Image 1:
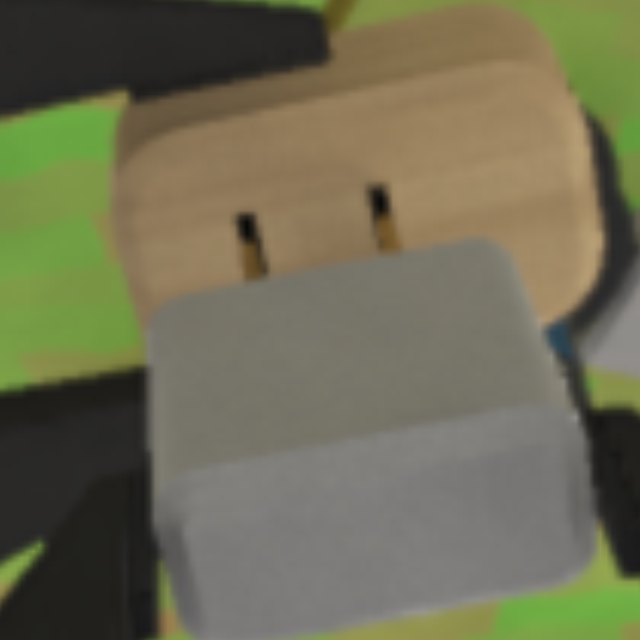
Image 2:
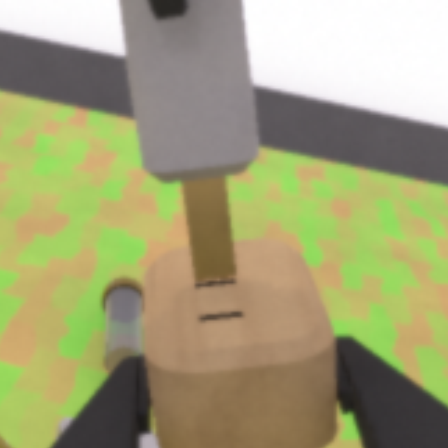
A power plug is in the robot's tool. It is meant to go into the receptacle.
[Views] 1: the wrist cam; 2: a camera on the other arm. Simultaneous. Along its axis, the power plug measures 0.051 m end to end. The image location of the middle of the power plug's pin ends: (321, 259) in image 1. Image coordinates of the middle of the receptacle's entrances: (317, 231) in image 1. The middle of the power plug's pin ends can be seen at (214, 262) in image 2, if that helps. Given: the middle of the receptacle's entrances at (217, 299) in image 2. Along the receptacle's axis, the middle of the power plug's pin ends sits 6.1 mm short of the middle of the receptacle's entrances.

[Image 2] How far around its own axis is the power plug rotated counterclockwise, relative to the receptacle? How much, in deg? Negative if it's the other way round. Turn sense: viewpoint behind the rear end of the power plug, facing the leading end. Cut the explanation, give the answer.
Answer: -1.7

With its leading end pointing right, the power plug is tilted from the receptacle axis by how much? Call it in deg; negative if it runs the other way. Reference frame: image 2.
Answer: 1.5
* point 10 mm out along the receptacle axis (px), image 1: (324, 277)
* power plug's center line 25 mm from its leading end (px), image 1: (347, 382)
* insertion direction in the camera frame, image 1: [-0.06, -0.54, 0.84]
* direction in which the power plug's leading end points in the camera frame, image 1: [-0.08, -0.51, 0.85]
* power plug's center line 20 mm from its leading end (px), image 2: (198, 133)
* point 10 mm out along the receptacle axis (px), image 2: (211, 239)
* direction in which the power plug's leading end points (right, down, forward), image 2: [0.12, 0.87, 0.47]
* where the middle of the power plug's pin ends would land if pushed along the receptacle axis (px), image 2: (217, 299)
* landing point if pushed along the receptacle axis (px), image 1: (317, 231)
